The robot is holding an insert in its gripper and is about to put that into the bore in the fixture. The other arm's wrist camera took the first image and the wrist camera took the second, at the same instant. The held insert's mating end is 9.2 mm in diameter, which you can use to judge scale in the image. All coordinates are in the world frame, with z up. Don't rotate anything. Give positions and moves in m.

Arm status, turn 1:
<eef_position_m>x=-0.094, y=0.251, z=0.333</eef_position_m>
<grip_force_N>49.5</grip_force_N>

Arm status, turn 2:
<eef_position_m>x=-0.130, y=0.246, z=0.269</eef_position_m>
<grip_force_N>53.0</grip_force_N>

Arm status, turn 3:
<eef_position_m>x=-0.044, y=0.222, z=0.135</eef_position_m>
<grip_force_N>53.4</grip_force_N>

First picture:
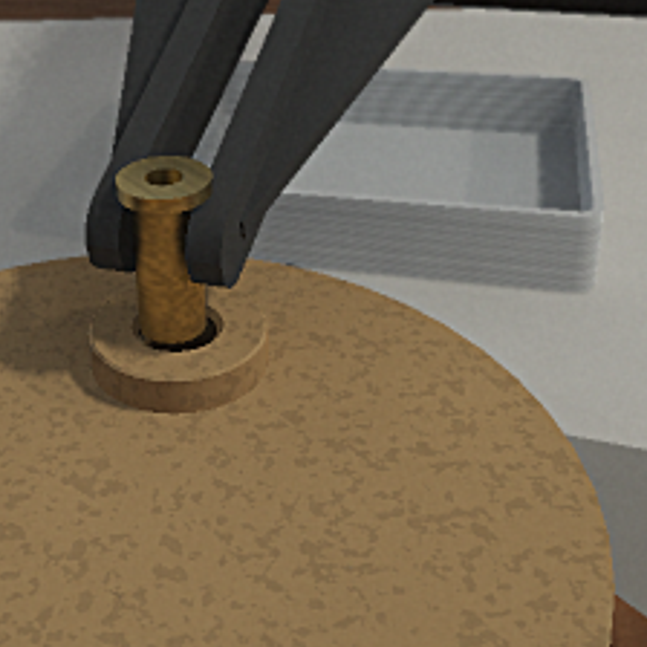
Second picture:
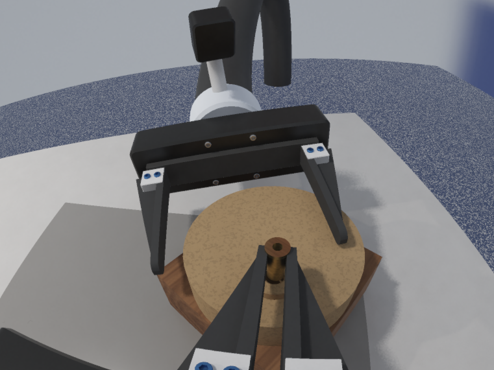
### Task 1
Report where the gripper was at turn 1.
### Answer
x=-0.094, y=0.251, z=0.333
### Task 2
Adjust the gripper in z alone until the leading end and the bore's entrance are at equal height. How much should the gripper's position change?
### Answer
x=0.000, y=0.000, z=0.000
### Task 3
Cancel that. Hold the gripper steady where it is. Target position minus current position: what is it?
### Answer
x=0.000, y=0.000, z=0.000
